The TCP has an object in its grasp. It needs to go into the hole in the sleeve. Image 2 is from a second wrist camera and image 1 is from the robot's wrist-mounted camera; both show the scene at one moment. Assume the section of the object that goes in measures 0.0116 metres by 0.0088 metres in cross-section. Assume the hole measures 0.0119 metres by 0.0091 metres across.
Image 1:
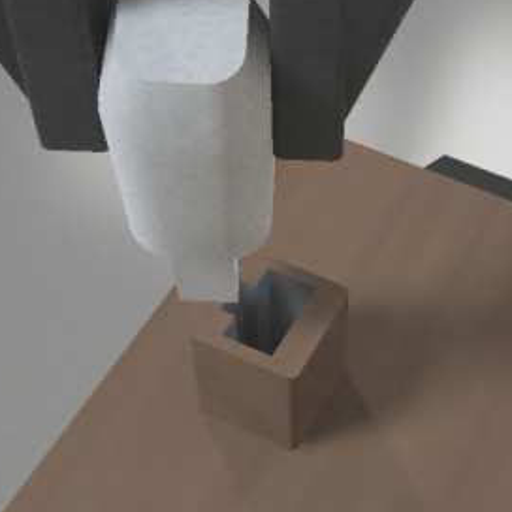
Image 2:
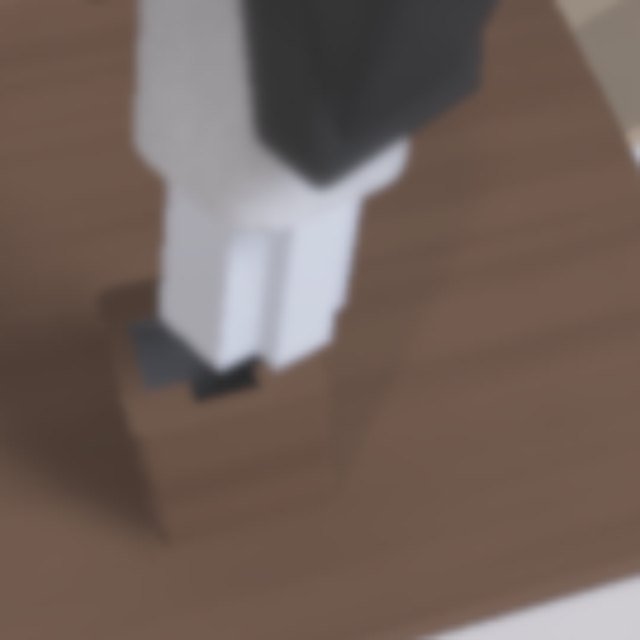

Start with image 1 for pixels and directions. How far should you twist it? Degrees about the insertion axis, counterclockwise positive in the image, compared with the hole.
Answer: -26
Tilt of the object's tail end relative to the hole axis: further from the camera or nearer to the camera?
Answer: Nearer
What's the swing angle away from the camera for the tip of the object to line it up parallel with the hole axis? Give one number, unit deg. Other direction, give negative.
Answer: -13
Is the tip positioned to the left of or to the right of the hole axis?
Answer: Left
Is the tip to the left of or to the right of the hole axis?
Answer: Left
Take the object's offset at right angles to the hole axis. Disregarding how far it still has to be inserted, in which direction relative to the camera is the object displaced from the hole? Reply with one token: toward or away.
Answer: away
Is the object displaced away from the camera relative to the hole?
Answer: Yes
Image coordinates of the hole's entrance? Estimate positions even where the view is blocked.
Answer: (270, 311)
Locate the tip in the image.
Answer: (212, 256)
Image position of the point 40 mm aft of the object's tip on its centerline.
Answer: (184, 38)
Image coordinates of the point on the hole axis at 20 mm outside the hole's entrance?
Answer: (265, 201)
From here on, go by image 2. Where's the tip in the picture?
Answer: (252, 313)
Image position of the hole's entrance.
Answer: (211, 339)
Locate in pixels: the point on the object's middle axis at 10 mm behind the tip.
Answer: (264, 209)
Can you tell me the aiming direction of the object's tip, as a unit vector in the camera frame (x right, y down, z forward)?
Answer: [-0.21, 0.70, 0.69]
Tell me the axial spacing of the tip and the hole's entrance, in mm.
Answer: 10.0 mm
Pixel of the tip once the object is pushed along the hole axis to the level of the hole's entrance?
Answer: (262, 389)
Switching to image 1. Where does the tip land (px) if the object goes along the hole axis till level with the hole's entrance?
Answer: (217, 308)
